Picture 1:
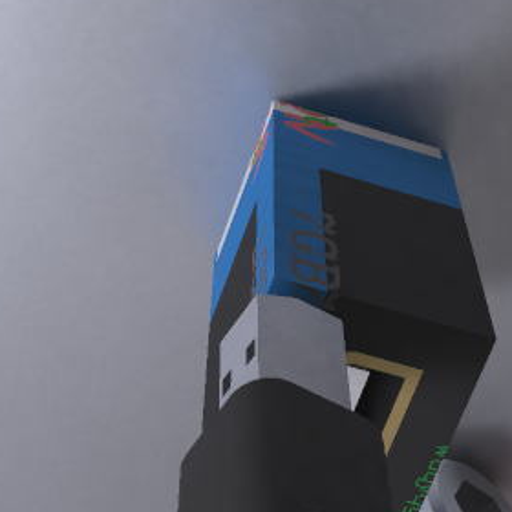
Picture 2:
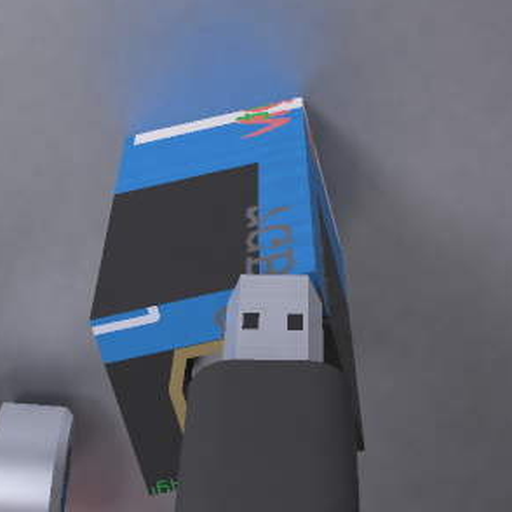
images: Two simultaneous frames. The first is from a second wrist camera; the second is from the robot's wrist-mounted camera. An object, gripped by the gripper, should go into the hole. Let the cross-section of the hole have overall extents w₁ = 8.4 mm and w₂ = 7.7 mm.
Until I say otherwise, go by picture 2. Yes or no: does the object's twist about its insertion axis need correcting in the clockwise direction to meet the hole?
No

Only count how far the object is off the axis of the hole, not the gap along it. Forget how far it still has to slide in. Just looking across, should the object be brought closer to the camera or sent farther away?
farther away

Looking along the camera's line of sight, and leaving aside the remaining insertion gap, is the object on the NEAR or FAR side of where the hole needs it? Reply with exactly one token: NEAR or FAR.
NEAR

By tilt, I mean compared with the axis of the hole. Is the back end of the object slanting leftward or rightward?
It slants leftward.

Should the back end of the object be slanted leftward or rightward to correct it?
It should be slanted rightward.

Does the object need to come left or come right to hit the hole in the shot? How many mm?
Left, 3.9 mm

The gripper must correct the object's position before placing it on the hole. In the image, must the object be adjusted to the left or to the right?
To the left

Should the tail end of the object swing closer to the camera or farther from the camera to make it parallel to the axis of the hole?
Closer

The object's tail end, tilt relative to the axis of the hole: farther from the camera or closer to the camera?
Farther
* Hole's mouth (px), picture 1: [345, 405]
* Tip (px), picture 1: [277, 334]
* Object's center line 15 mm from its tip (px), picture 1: [282, 486]
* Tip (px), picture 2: [274, 308]
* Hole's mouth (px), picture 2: [230, 386]
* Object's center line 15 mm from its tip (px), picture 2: [270, 453]
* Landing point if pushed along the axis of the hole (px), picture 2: [274, 296]
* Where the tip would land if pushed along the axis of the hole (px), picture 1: [277, 322]

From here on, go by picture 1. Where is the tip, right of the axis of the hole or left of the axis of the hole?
Left
